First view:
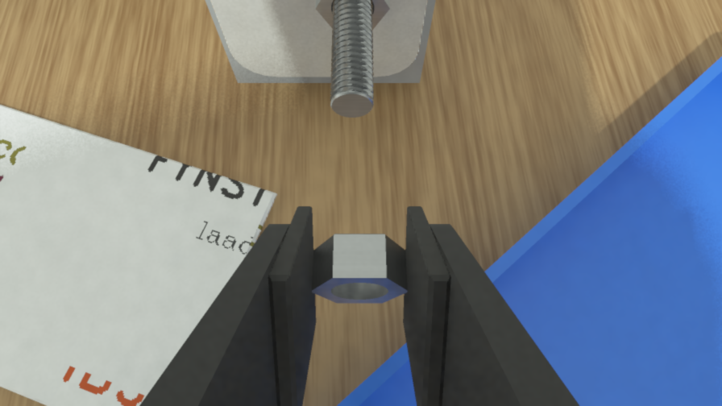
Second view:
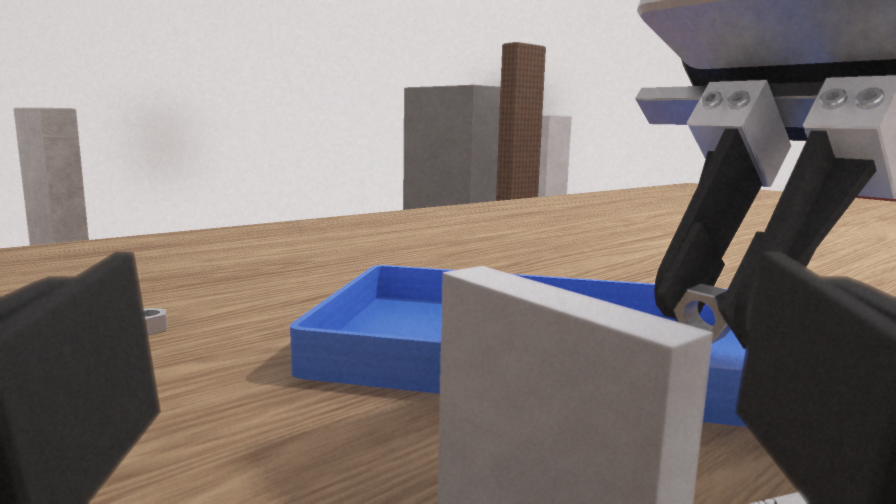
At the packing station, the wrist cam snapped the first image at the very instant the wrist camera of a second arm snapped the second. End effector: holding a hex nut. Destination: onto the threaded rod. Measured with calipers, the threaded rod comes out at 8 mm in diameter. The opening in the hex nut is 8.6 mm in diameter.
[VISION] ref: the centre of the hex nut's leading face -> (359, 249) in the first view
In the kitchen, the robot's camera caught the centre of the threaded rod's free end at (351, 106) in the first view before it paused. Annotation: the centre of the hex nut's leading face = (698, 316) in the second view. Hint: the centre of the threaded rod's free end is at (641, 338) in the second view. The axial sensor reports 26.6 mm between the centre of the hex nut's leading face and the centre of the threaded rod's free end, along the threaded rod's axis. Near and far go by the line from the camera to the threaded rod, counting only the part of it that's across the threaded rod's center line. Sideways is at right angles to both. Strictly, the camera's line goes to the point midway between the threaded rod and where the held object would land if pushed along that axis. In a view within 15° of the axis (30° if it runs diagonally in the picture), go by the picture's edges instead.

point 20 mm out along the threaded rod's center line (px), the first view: (351, 210)
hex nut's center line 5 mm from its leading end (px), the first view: (359, 280)
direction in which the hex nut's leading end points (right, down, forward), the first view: [0.00, -0.89, 0.46]
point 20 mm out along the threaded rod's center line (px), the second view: (689, 322)
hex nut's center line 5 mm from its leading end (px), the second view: (709, 311)
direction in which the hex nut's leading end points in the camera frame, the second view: [-0.78, 0.20, -0.59]
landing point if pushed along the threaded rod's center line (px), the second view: (636, 337)
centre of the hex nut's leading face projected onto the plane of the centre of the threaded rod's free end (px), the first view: (359, 106)

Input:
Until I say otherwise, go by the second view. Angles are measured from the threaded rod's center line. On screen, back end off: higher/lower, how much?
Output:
Higher, 5°

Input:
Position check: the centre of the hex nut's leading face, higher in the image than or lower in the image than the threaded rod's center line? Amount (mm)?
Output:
higher, 1 mm

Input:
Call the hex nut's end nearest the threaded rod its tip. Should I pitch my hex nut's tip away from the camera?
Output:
No.

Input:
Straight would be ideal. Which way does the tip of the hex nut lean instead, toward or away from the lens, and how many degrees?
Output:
Away from the lens, 3°

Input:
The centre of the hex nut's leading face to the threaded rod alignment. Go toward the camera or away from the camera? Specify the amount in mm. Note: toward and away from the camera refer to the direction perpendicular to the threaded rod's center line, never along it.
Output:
toward, 1 mm

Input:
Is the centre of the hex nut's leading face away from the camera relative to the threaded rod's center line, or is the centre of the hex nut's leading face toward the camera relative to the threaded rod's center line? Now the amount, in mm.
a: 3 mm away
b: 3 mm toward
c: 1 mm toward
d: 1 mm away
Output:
d
